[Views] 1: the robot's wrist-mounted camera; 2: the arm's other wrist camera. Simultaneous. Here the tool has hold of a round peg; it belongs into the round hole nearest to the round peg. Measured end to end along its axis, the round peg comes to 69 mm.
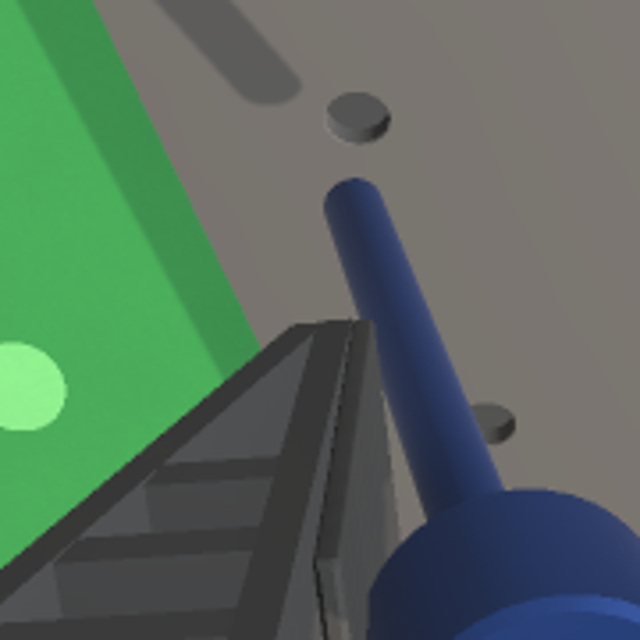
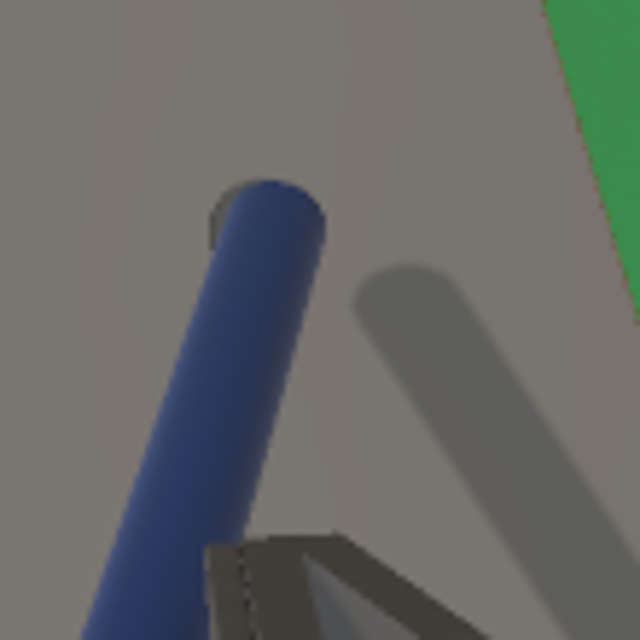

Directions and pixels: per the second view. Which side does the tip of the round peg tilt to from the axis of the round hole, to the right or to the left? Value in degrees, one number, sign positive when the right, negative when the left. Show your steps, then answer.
Tip at (275, 227)
30 mm back along its center line: (176, 548)
If it were straight, that would be at (329, 291)
The difference has a component of 149.9 px to the left
At about 28.07 px/mm, that's 149.9 / 28.07 = 5.3 mm
Its tail end leans asin(5.3 / 30) = 10° that way, so its tip points to the right
Answer: 10
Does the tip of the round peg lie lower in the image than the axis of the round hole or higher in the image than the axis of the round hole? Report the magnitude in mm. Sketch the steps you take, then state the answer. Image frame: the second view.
Tip at (275, 227), round hole at (264, 233)
Gap along the axis ≈ 9.5 mm
Pushed straight in, it lands at (262, 212)
Its miss has a component of 20.9 px toward the top of the picture
Scale that way ≈ 21.28 px/mm
Offset = 20.9 / 21.28 = 1.0 mm
Answer: Higher, 1.0 mm
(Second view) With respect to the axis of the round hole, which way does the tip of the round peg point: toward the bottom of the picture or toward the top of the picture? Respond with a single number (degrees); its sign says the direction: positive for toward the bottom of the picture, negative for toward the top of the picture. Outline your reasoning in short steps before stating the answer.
Tip at (275, 227)
30 mm back along its center line: (176, 548)
If it were straight, that would be at (329, 291)
The difference has a component of 266.8 px toward the bottom of the picture
At about 27.86 px/mm, that's 266.8 / 27.86 = 9.6 mm
Its tail end leans asin(9.6 / 30) = 19° that way, so its tip points toward the top of the picture
Answer: -19
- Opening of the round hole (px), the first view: (356, 119)
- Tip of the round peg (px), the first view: (353, 206)
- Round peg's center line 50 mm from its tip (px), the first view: (479, 540)
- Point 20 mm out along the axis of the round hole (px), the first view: (346, 291)
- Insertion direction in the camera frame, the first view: [0.02, -0.53, 0.85]
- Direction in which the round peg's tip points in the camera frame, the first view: [-0.15, -0.22, 0.96]
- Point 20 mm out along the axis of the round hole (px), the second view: (293, 270)
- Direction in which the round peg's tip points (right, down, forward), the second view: [0.25, -0.32, 0.91]
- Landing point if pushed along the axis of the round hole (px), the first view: (358, 129)
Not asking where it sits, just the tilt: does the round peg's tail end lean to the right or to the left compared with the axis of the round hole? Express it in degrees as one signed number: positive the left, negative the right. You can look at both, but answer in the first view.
-9
